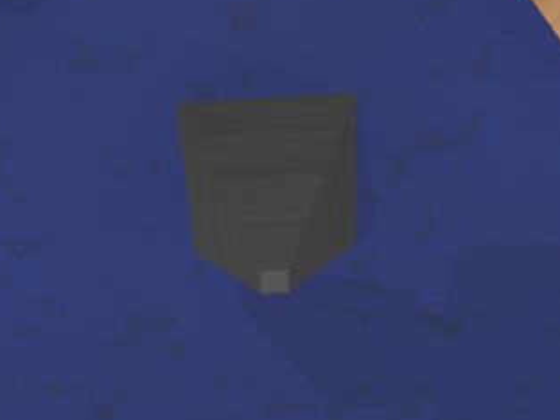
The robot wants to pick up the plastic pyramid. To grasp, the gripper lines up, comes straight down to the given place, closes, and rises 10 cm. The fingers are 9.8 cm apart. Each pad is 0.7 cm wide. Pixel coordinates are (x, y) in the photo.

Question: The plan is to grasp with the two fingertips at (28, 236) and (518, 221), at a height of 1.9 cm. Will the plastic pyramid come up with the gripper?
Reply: Yes.
